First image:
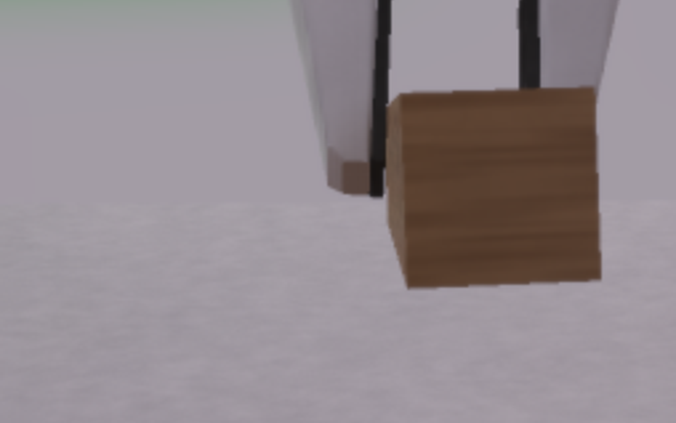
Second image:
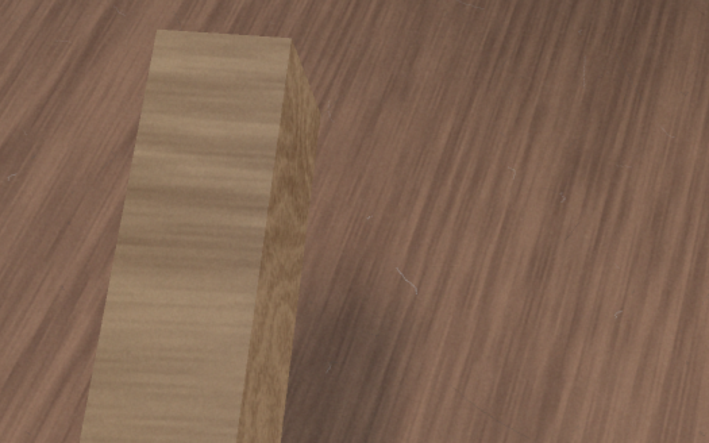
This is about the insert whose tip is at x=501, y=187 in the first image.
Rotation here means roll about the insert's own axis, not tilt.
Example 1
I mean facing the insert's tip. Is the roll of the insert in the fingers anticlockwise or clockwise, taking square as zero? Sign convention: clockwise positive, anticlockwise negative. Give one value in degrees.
-4
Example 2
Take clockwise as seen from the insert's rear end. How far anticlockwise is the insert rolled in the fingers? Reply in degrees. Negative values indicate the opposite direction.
-4
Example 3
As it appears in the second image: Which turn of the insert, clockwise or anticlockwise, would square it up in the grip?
anticlockwise
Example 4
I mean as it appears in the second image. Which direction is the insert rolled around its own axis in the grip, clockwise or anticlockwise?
clockwise
